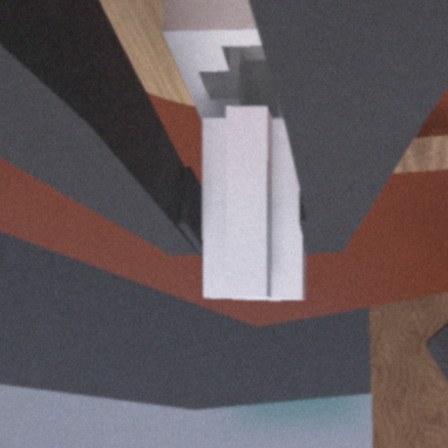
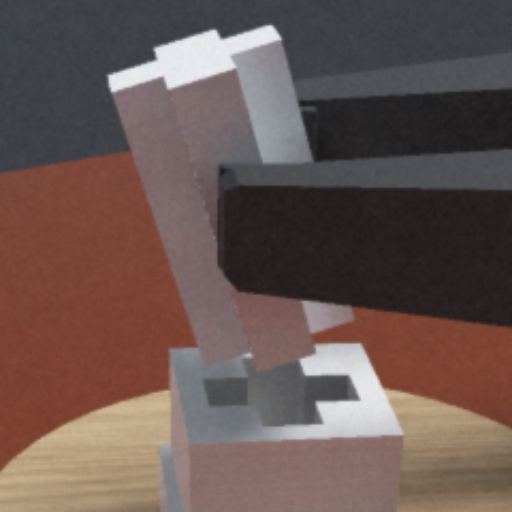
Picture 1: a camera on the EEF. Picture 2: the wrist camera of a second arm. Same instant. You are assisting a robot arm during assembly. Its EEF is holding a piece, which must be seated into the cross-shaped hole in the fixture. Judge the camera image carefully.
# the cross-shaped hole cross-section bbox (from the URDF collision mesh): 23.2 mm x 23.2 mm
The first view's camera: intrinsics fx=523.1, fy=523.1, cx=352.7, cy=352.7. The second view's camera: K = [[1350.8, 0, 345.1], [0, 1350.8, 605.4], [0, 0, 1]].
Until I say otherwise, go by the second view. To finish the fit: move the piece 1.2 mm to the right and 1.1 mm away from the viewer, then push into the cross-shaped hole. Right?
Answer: No. Swing the piece's back end 17° to the right, pivoting on its tip. Then make that move, and slide it straight in.
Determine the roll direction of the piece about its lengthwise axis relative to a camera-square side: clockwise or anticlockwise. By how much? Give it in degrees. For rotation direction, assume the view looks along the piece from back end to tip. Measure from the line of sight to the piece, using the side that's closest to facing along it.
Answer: 2° anticlockwise
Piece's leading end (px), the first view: (256, 125)
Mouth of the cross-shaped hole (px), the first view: (253, 85)
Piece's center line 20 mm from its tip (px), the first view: (256, 212)
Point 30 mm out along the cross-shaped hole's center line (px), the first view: (249, 200)
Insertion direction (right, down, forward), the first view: [-0.02, -0.97, 0.22]
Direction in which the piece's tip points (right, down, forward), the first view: [0.02, -1.00, -0.07]
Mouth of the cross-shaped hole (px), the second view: (281, 389)
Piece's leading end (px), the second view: (275, 331)
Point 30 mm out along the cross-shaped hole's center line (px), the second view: (287, 196)
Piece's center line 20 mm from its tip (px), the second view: (236, 204)
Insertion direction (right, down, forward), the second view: [-0.06, 0.81, 0.58]
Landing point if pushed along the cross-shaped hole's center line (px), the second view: (273, 392)
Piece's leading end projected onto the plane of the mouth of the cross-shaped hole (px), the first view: (257, 89)
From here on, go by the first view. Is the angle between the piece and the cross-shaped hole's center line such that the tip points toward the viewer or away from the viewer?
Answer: Toward
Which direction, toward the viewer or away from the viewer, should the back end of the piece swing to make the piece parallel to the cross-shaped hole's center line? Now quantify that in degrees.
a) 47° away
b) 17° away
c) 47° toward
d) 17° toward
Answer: d
